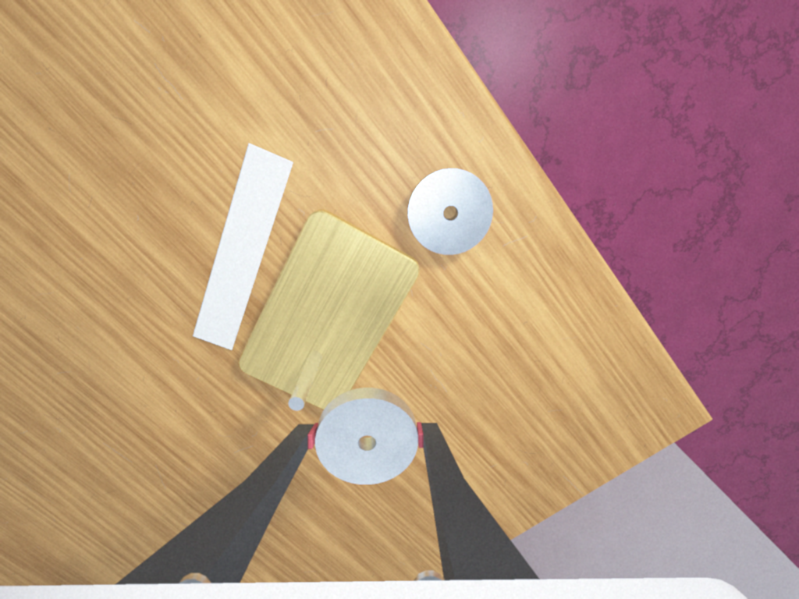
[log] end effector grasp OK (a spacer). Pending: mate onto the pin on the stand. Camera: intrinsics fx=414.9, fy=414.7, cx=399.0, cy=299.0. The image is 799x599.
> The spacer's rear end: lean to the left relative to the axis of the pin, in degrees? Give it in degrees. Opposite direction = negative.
-3

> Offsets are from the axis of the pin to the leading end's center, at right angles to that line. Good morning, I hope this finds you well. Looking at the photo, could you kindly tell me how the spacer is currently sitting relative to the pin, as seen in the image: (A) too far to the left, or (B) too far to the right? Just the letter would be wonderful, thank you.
B

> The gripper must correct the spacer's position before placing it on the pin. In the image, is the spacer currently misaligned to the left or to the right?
To the right

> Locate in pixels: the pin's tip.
(296, 403)

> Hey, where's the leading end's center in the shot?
(367, 430)

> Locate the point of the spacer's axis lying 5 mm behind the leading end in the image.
(367, 437)

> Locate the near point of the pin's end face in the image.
(297, 397)

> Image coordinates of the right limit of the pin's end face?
(303, 405)

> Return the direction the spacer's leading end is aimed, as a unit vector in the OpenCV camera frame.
[-0.07, -0.32, 0.95]

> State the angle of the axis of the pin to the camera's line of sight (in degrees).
35°

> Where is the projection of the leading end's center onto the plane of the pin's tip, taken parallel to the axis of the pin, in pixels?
(368, 416)

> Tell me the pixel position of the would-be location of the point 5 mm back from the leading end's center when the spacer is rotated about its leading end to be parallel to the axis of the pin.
(366, 437)
